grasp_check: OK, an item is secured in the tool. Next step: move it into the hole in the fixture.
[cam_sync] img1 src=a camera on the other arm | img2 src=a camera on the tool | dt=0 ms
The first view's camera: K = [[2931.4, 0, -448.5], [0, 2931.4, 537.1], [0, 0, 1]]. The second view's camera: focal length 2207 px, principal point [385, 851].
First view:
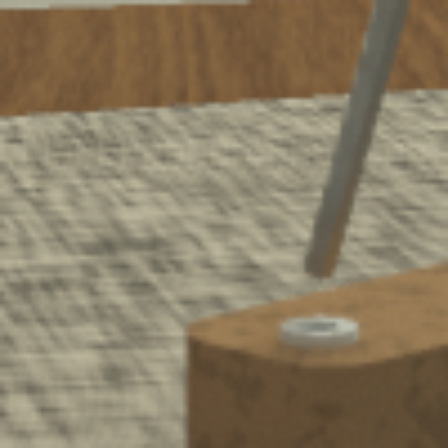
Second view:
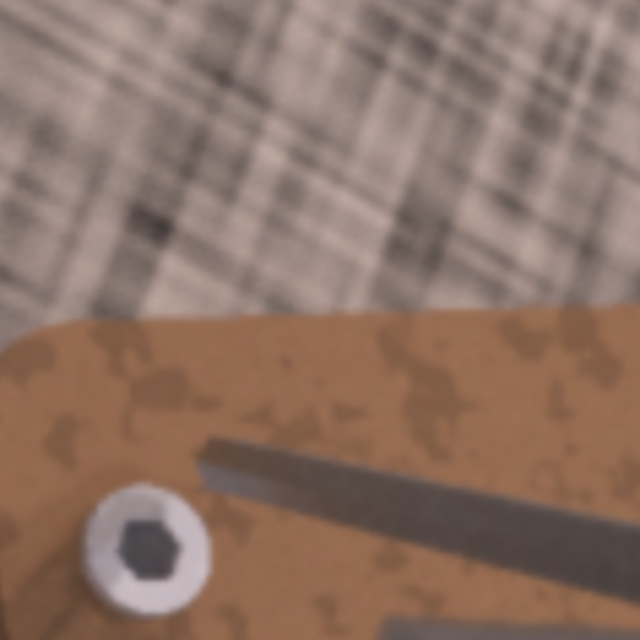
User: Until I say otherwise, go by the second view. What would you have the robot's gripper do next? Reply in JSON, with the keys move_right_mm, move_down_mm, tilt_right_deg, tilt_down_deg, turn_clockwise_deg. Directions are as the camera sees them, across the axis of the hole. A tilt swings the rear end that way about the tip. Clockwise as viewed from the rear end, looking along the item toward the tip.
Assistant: {"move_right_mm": -2.6, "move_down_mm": 4.3, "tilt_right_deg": -1, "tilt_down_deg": -20, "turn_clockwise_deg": -8}
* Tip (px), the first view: [317, 272]
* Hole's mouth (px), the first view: [319, 326]
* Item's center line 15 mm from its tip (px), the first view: [353, 143]
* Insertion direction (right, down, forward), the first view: [0.06, 0.95, 0.31]
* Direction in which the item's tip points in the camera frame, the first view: [-0.08, 0.80, 0.60]
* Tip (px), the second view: [220, 463]
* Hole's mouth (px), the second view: [149, 549]
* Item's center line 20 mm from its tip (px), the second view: [370, 499]
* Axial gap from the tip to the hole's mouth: 4.4 mm
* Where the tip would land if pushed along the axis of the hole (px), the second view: [192, 483]
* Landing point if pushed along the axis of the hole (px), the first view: [317, 313]

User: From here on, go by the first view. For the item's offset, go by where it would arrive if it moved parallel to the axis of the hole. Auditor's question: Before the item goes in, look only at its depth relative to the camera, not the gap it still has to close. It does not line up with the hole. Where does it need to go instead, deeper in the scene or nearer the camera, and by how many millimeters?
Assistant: Nearer the camera, 5.0 mm

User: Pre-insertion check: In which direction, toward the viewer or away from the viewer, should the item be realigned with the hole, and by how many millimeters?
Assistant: Toward the viewer, 5.0 mm
